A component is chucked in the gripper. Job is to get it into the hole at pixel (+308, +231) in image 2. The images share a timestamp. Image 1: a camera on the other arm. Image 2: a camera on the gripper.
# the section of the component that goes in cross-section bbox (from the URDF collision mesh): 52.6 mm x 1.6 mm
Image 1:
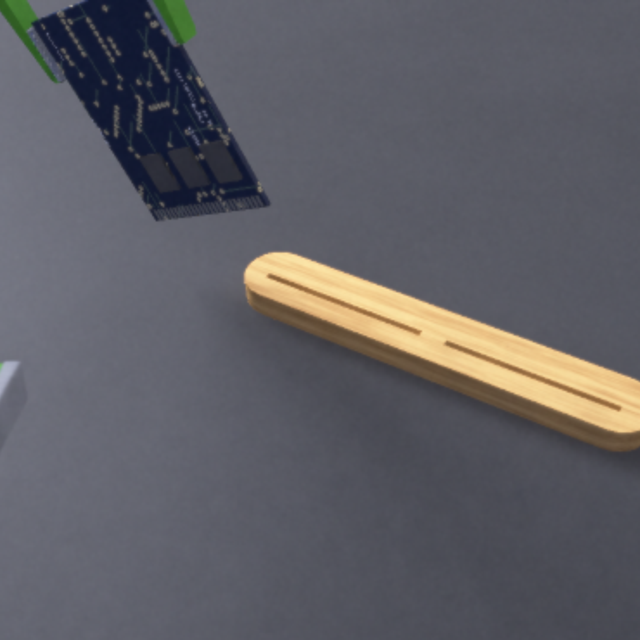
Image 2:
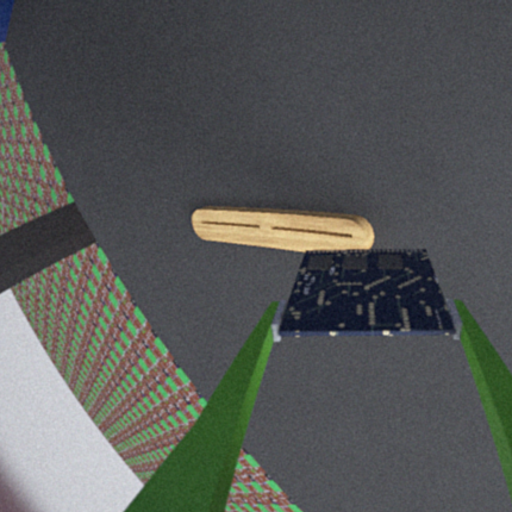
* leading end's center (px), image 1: (210, 213)
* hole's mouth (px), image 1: (341, 303)
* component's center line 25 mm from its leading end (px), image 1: (166, 139)
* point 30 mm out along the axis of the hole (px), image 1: (338, 224)
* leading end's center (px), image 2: (365, 250)
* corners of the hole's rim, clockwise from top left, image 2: (269, 225), (351, 234), (352, 238), (270, 229)
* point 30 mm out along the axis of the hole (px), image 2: (272, 251)
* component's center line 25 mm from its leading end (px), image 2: (366, 274)
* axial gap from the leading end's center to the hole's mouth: 18.5 mm
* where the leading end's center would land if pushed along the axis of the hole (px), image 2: (384, 237)
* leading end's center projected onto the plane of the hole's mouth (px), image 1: (218, 260)

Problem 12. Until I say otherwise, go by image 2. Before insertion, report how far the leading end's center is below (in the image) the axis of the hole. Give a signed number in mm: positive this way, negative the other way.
22.5

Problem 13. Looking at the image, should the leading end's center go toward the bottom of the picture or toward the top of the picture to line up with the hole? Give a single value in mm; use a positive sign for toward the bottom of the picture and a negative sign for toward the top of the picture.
-22.5

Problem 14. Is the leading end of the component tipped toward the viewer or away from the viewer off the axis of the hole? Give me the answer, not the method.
away

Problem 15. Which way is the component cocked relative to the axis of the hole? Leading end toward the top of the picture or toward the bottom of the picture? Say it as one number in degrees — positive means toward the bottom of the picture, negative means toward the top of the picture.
-14

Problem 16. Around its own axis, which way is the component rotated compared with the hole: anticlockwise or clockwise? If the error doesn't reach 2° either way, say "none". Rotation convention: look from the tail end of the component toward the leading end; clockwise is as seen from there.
clockwise

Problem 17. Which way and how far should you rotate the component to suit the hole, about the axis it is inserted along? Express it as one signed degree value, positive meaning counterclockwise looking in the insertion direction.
+3°

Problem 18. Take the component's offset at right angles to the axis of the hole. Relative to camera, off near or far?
Near

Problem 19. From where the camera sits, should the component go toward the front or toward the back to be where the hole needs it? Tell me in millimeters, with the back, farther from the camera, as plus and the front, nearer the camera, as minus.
+37.8 mm
